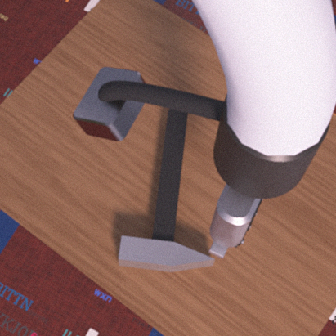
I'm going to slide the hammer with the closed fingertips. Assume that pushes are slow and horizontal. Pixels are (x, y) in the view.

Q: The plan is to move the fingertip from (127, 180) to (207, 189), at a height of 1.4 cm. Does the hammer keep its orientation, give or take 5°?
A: No

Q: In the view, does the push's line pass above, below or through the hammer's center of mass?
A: Above it

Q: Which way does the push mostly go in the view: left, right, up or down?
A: right
